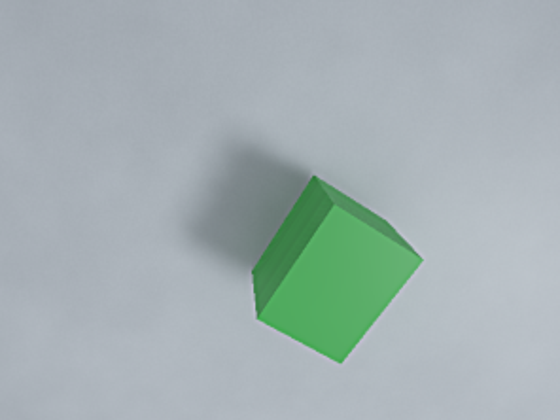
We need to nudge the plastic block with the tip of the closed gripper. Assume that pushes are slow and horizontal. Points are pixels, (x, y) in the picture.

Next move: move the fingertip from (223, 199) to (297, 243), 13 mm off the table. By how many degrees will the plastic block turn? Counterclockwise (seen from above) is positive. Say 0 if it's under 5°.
0
